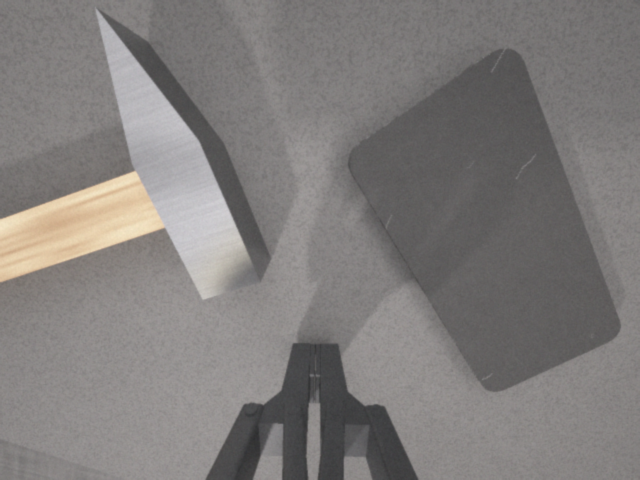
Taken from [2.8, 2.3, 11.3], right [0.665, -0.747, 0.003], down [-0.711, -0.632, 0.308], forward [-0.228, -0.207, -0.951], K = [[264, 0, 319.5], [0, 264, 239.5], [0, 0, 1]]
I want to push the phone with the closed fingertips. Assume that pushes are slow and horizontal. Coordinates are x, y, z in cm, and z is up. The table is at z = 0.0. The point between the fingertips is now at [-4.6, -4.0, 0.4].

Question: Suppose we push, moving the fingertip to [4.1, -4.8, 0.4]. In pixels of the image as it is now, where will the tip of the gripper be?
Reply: [460, 245]

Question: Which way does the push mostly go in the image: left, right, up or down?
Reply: right

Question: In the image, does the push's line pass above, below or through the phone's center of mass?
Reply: Above it

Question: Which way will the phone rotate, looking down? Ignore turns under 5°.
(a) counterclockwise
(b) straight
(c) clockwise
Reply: c

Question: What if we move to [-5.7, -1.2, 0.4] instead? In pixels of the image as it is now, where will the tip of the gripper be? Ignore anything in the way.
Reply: [258, 338]
